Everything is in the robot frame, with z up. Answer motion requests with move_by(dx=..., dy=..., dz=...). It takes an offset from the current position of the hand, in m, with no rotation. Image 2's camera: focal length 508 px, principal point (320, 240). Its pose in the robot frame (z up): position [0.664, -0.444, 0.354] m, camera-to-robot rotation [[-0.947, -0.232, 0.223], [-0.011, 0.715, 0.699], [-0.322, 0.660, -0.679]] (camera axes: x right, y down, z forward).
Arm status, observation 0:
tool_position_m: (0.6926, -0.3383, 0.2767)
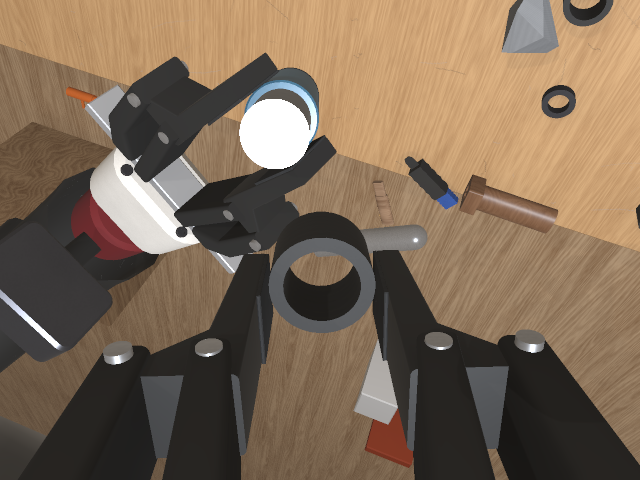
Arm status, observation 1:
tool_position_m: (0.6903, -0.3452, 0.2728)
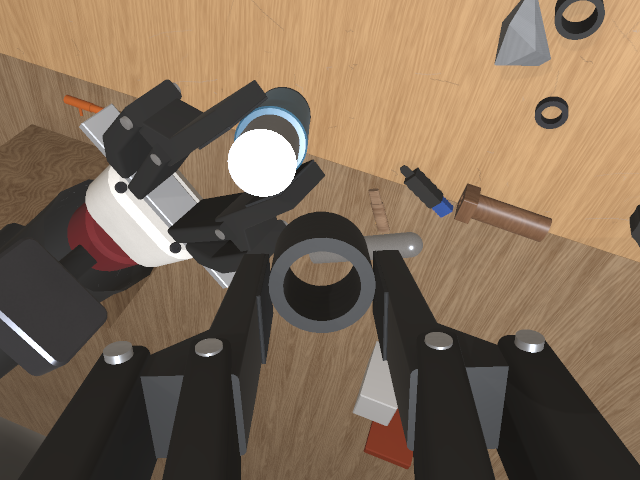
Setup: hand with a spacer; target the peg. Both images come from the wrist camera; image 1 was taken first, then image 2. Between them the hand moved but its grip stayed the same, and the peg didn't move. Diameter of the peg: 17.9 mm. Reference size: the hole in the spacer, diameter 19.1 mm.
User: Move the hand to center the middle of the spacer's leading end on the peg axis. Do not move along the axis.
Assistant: move_by(dx=0.0180, dy=-0.0239, dz=-0.0043)
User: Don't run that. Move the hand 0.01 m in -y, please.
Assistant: move_by(dx=0.0000, dy=-0.0100, dz=0.0000)
